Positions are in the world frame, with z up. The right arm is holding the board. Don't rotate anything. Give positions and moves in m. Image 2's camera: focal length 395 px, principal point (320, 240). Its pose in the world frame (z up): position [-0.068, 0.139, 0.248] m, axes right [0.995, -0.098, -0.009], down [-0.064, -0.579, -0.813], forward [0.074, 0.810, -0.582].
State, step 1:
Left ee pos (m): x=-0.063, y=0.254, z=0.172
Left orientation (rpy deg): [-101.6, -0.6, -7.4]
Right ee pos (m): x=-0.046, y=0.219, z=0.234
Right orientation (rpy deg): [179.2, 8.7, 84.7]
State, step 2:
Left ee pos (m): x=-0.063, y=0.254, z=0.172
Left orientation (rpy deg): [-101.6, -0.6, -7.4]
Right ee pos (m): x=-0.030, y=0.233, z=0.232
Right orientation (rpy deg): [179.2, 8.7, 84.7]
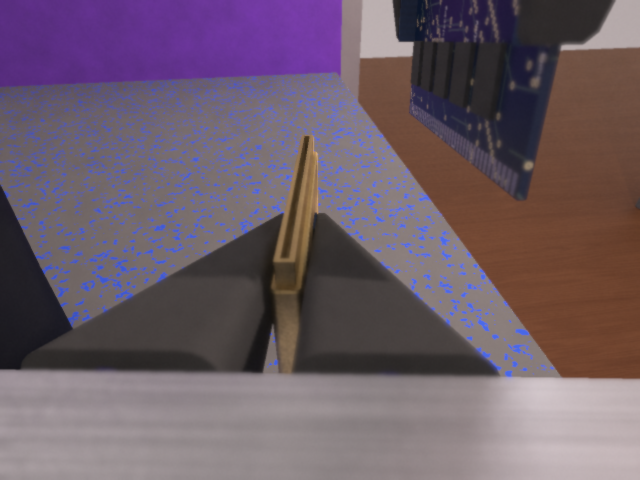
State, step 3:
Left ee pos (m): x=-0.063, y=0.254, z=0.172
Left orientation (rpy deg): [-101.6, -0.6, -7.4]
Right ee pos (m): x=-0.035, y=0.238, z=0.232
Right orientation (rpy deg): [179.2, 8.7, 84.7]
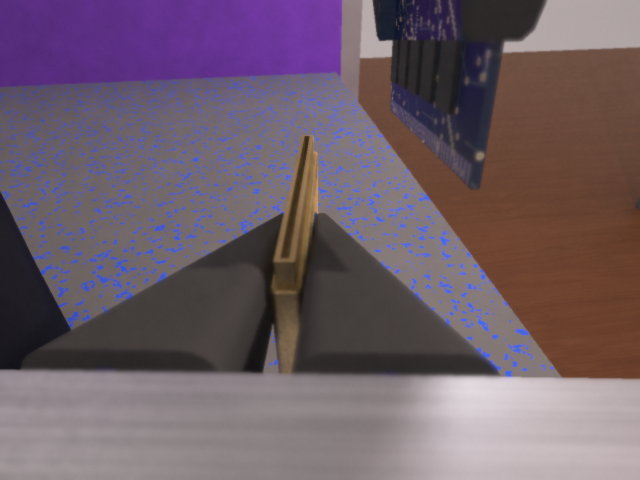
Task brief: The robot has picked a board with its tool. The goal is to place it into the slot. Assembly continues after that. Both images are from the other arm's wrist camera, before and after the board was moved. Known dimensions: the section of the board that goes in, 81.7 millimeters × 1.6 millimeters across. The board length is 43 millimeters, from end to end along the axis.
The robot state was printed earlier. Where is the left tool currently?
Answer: x=-0.063, y=0.254, z=0.172
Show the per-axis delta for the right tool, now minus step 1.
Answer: x=0.011, y=0.019, z=-0.002
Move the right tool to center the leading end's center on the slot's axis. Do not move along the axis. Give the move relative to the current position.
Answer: x=-0.031, y=0.013, z=-0.001
